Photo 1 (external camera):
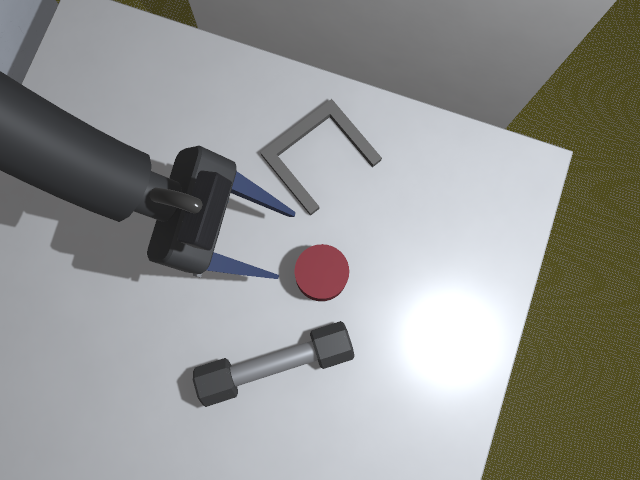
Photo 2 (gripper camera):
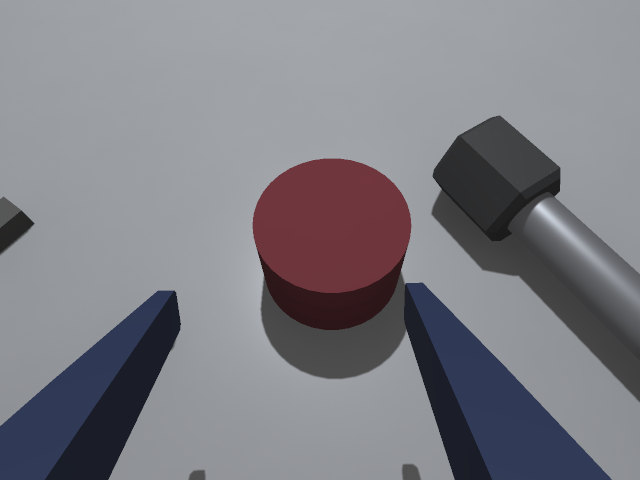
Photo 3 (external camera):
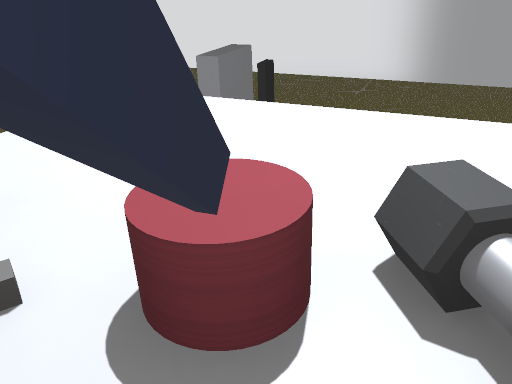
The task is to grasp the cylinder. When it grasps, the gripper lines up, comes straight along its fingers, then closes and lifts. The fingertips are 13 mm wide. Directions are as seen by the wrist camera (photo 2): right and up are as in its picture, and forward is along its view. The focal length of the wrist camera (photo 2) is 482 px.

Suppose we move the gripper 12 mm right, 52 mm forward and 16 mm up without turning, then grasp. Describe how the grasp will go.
It's held firmly, and lifts cleanly.

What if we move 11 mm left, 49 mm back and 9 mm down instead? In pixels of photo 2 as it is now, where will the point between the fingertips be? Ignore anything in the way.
[222, 378]

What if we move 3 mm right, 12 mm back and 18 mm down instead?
[298, 373]

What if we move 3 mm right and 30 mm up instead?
[300, 207]

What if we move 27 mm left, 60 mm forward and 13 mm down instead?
[236, 315]

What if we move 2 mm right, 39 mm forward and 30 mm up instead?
[302, 213]

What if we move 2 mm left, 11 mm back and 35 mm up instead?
[280, 185]

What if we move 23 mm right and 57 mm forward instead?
[353, 286]

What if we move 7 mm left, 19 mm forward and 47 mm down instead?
[274, 433]
